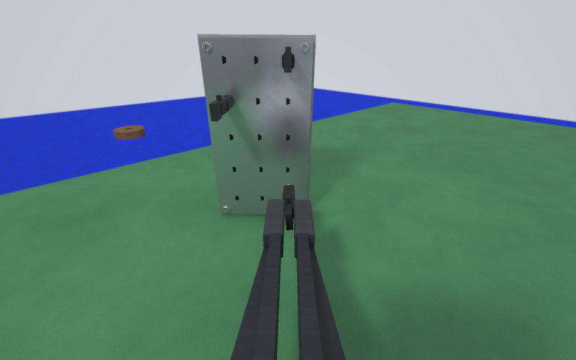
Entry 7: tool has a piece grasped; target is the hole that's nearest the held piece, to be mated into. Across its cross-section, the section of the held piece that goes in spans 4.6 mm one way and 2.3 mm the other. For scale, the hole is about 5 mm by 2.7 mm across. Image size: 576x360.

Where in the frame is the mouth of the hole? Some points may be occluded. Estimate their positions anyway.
[287, 169]
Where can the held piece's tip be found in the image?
[289, 186]
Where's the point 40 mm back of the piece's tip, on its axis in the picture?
[289, 216]
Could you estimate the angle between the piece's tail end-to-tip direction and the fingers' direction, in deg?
2.5 deg
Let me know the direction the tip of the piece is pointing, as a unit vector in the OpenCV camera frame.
[0.01, -0.40, 0.92]
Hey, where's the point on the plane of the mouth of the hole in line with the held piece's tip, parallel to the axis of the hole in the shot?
[289, 169]
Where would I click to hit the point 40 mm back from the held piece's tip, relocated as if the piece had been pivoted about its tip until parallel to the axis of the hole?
[289, 219]
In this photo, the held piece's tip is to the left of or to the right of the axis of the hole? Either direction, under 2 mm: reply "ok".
ok
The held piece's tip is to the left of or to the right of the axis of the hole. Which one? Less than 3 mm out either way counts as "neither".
neither
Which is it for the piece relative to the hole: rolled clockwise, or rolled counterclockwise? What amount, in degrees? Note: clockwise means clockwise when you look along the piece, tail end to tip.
Unclear from this view: somewhere between 6.0 deg clockwise and 38.0 deg counterclockwise. I'd look again from closer, or from another side.
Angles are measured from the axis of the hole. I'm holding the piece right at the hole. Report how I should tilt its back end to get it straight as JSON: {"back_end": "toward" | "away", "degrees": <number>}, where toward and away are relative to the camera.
{"back_end": "away", "degrees": 2.4}
